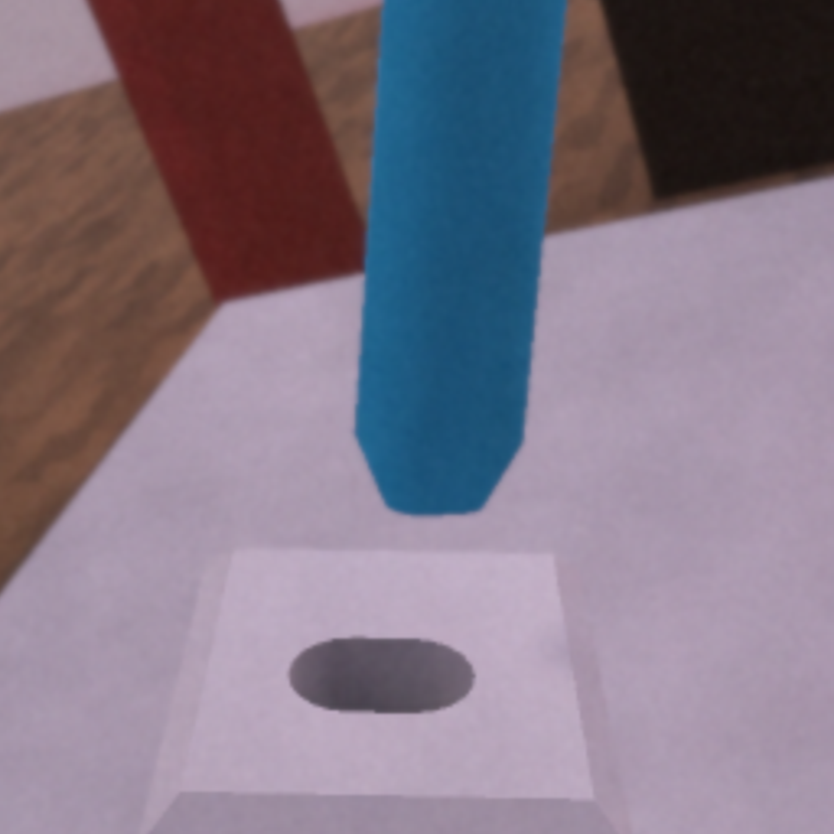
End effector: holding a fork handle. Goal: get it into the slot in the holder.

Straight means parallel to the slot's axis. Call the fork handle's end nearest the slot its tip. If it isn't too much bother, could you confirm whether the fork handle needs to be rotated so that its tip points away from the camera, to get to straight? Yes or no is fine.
Yes
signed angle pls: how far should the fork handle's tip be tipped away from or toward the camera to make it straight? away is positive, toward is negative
+8°
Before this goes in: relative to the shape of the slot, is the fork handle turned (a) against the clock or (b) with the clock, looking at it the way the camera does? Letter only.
a
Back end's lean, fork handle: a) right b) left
a
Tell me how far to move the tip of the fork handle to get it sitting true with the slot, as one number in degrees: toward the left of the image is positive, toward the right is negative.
-3°
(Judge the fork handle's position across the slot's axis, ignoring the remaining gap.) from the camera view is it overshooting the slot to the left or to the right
to the right
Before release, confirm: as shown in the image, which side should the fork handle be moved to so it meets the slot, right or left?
Left
